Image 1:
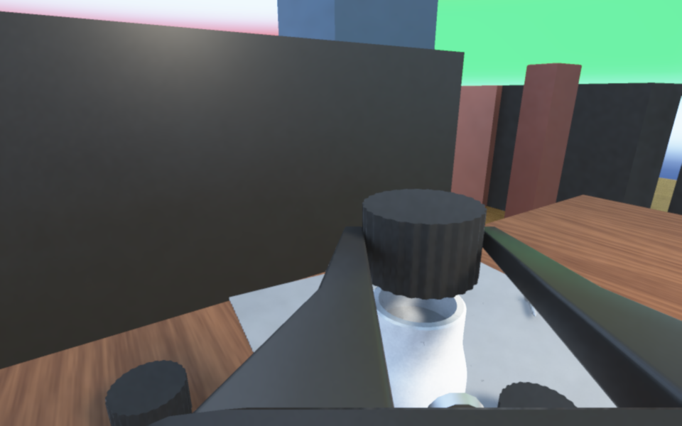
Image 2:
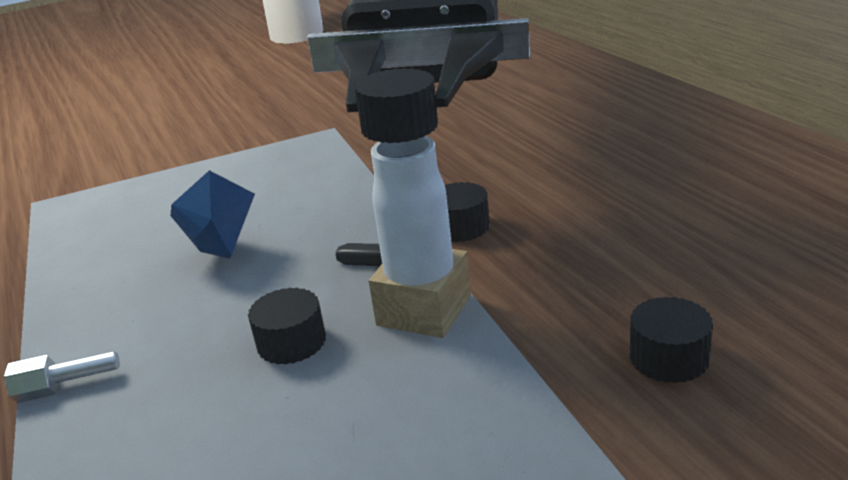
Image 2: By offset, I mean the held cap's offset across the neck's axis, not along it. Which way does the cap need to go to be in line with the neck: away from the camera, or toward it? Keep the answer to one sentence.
It needs to go away from the camera.

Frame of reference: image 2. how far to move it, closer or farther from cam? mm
farther, 1.1 mm
